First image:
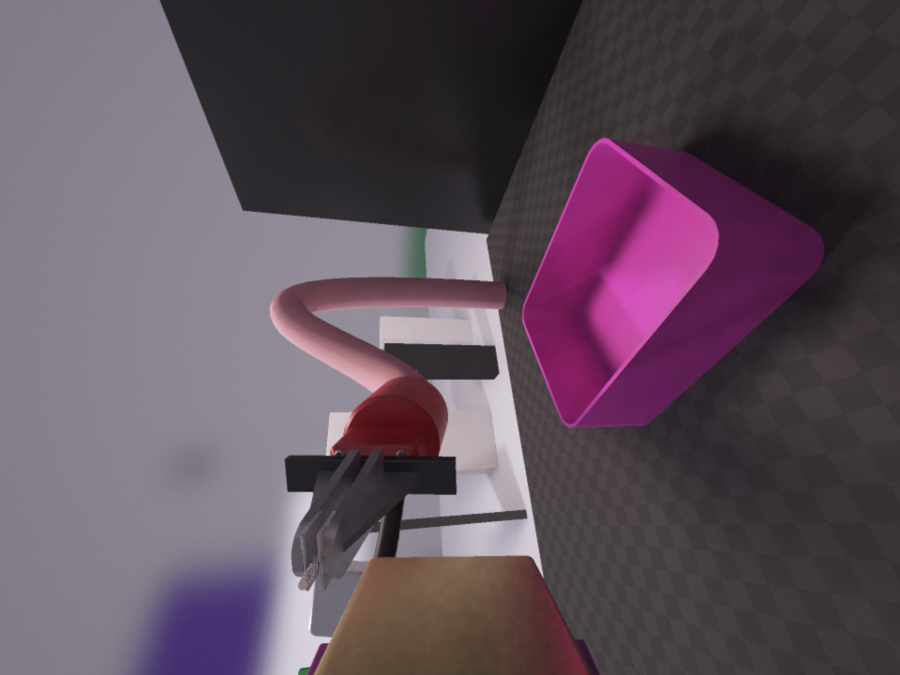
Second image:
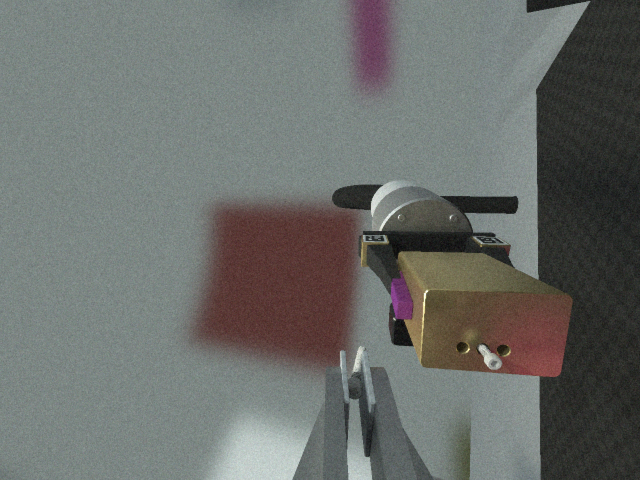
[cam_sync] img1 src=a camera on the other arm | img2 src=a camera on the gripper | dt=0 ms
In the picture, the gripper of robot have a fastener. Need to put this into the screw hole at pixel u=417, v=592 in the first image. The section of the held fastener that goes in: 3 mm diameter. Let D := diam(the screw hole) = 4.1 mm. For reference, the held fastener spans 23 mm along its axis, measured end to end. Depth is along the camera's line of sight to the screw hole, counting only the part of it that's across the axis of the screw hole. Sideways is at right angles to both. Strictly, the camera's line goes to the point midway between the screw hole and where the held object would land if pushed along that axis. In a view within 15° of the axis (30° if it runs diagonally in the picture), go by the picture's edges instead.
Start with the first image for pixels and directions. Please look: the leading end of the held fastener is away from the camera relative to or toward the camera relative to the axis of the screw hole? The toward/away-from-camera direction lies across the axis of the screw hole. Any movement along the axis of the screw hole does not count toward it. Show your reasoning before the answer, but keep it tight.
Tip at [302, 585], screw hole at [417, 592]
Gap along the axis ≈ 9.6 mm
Pushed straight in, it lands at [288, 603]
Its miss has a component of 71.8 px away from the camera
Scale that way ≈ 3.97 px/mm
Offset = 71.8 / 3.97 = 18.1 mm
Final answer: Away
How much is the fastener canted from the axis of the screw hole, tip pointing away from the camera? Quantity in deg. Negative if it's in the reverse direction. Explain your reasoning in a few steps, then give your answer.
Tip at [302, 585]
10 mm back along its center line: [311, 571]
If it were straight, that would be at [315, 568]
The difference has a component of 4.1 px away from the camera
At about 3.31 px/mm, that's 4.1 / 3.31 = 1.2 mm
Its tail end leans asin(1.2 / 10) = 7° that way, so its tip points toward the camera
Final answer: -7
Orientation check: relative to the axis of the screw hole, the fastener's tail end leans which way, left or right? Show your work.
Tip at [302, 585]
10 mm back along its center line: [311, 571]
If it were straight, that would be at [315, 568]
The difference has a component of 2.5 px left
At about 2.98 px/mm, that's 2.5 / 2.98 = 0.8 mm
Its tail end leans asin(0.8 / 10) = 5° that way, so its tip points right
Final answer: Left
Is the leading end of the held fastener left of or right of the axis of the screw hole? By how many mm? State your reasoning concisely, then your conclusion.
Tip at [302, 585], screw hole at [417, 592]
Gap along the axis ≈ 9.6 mm
Pushed straight in, it lands at [288, 603]
Its miss has a component of 112.4 px left
Scale that way ≈ 3.6 px/mm
Offset = 112.4 / 3.6 = 31.2 mm
Final answer: Left, 31.2 mm
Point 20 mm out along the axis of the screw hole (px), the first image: [423, 559]
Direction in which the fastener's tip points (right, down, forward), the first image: [0.13, -0.24, -0.96]
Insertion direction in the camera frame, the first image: [0.00, -0.16, -0.99]
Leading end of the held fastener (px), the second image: [362, 350]
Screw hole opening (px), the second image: [462, 347]
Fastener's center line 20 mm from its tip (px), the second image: [354, 385]
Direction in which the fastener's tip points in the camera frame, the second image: [0.26, -0.10, 0.96]
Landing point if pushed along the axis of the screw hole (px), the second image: [361, 335]
